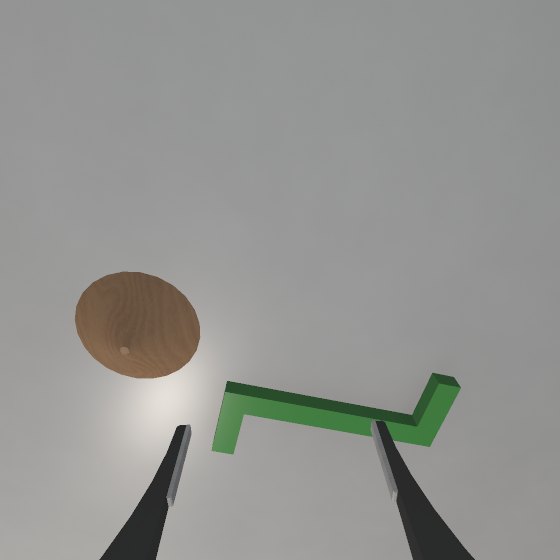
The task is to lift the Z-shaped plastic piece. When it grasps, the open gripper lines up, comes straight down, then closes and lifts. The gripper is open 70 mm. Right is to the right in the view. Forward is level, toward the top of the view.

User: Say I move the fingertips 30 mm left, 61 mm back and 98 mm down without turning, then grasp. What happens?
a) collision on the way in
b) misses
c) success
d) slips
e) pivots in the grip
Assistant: d

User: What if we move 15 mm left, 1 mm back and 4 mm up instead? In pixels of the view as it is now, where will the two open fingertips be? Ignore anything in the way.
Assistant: (151, 437) and (334, 433)
